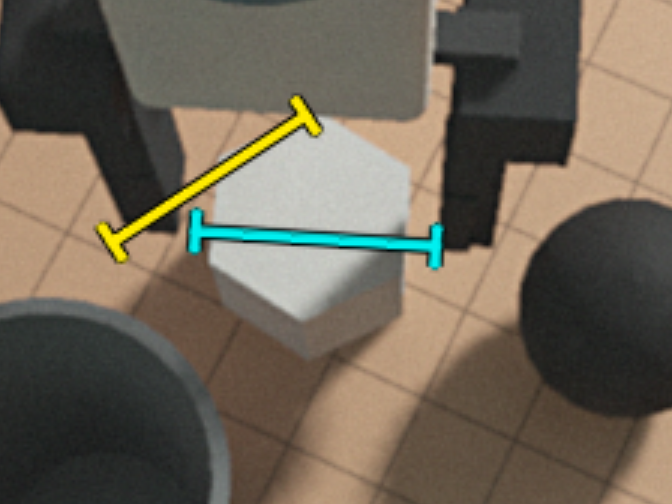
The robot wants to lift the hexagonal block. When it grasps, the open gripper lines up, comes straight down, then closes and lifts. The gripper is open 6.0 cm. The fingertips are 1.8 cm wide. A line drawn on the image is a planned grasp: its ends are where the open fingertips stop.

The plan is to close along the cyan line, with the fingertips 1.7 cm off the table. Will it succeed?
Yes.
